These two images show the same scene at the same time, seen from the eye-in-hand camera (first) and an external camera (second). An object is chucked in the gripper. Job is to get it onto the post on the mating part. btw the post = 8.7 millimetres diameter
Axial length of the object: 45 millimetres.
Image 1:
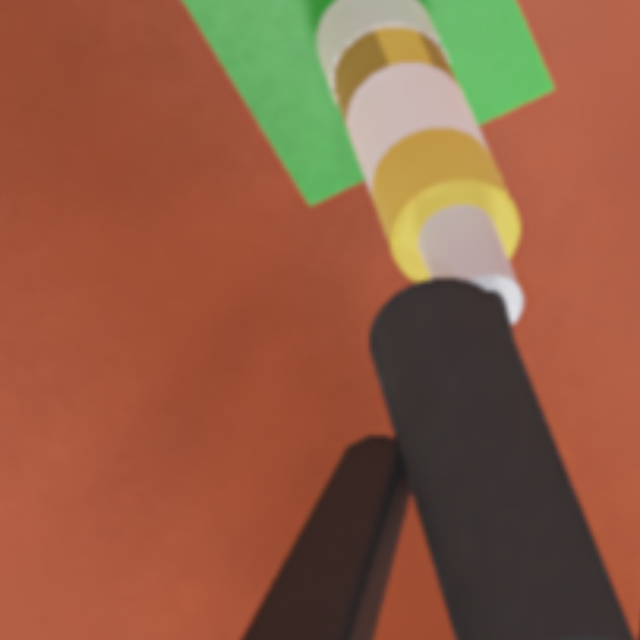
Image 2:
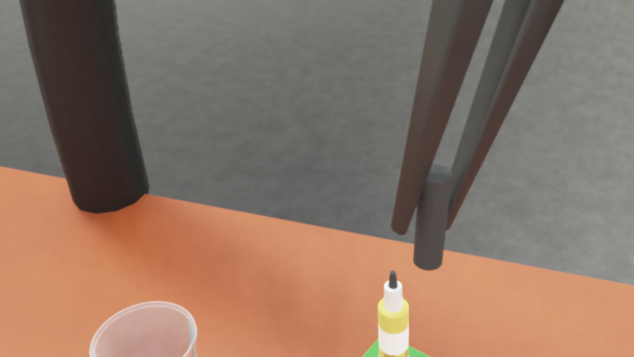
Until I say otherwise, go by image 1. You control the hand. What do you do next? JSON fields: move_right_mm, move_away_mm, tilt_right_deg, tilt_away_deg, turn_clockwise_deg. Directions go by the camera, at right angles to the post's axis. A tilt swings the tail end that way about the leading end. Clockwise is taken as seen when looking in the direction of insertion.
{"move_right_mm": 5.2, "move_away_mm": 14.7, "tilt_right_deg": 1, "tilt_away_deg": 3, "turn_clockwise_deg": 0}
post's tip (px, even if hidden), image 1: x=505, y=355
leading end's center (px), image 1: x=437, y=334
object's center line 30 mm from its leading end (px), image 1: x=515, y=556
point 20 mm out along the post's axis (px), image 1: x=560, y=487
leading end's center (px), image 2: x=427, y=261
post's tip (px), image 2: x=392, y=272
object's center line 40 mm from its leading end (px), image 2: x=434, y=184
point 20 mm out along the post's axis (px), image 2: x=392, y=236
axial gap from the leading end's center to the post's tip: 11.1 mm
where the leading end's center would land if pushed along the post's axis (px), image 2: x=427, y=280
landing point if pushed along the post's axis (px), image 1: x=410, y=262

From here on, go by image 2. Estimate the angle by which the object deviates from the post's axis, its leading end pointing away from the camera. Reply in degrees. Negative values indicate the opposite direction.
1
